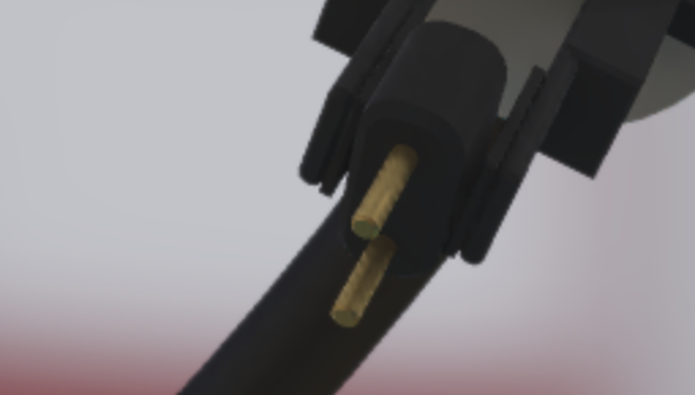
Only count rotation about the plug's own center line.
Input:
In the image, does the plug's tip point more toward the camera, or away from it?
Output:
Toward
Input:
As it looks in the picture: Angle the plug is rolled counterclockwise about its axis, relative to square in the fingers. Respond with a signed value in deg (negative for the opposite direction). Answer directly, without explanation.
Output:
7
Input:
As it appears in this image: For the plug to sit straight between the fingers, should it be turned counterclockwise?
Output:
No
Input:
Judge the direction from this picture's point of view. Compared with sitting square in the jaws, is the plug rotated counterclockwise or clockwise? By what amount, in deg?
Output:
7° counterclockwise
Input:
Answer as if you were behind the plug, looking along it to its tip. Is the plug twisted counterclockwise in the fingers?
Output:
No
